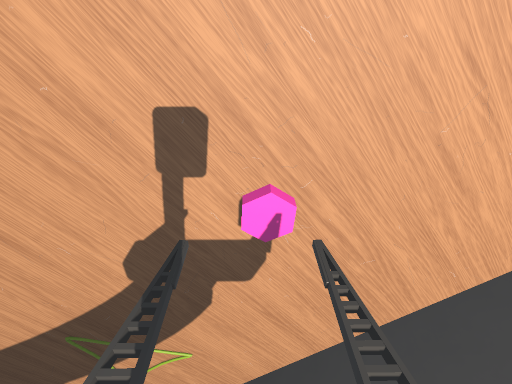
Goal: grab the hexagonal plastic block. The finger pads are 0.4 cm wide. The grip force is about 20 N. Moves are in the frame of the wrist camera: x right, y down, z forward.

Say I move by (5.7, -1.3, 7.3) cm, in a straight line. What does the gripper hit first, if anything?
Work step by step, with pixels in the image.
Path of the gripper's tip: (250, 242) to (322, 208)
Height above the table: 7.2 cm to 0.3 cm
After 8.0 cm, a finger hits the hexagonal plastic block at (271, 214).
Answer: The hexagonal plastic block

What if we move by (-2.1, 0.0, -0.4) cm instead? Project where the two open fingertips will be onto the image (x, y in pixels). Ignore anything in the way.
(145, 244) and (273, 244)

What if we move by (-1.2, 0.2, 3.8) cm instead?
(185, 235) and (282, 235)

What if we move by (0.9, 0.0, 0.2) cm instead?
(205, 242) and (327, 241)

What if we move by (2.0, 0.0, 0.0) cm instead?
(226, 243) and (349, 243)

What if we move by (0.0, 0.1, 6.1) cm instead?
(209, 228) and (294, 227)

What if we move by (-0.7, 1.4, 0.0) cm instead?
(174, 270) and (298, 269)

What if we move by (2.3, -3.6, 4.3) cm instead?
(238, 178) and (332, 179)

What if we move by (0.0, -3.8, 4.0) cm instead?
(204, 175) and (299, 175)
